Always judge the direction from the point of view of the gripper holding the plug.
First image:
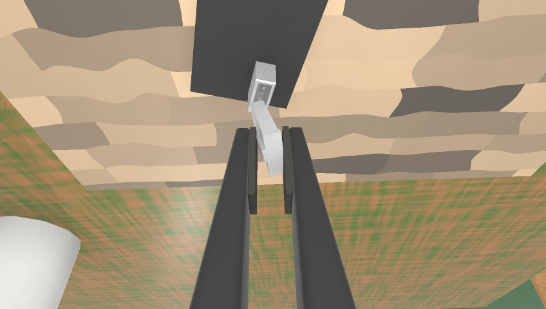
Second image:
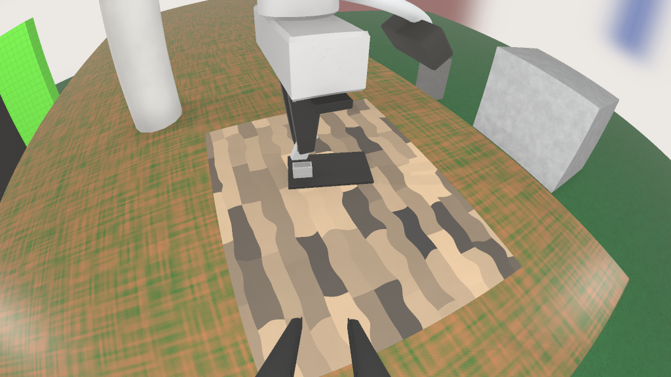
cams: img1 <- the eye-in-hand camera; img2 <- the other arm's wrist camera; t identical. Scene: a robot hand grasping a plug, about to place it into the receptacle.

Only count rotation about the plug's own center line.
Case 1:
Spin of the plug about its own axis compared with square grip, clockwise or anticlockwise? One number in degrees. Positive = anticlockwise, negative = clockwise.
7
